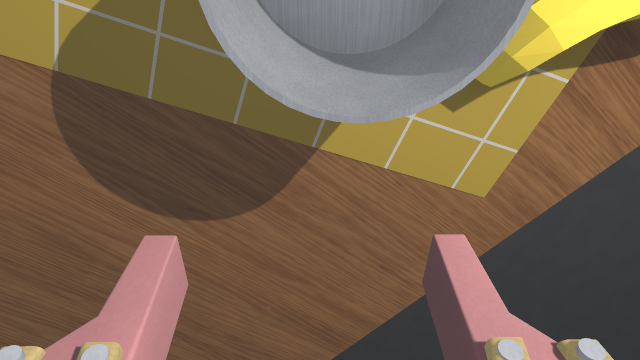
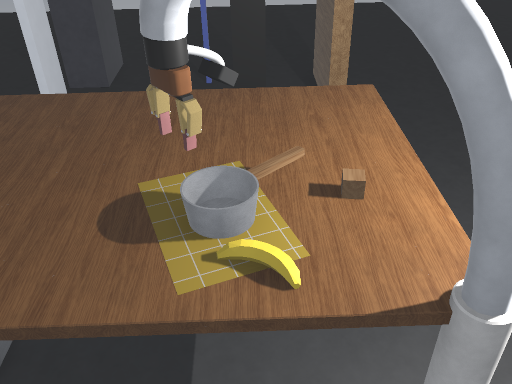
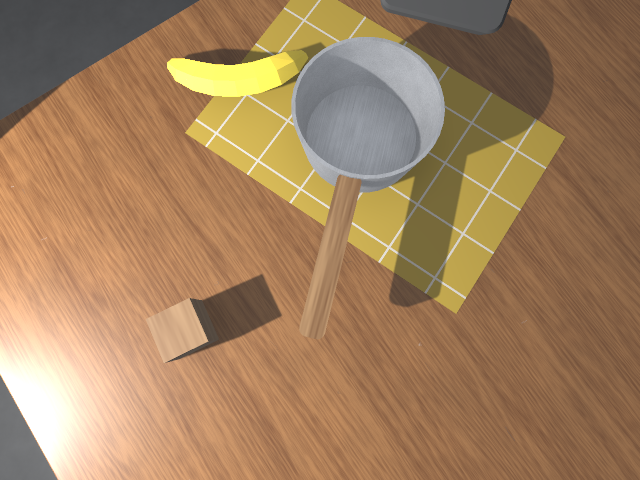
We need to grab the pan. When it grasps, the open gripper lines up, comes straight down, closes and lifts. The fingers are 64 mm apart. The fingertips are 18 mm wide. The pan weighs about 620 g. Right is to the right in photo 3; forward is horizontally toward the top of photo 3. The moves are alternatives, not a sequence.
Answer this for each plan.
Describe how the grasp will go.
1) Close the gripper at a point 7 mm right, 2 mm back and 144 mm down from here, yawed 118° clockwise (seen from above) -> It's held firmly, and lifts cleanly.
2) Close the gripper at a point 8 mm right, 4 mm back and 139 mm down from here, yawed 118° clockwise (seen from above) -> It's held firmly, and lifts cleanly.
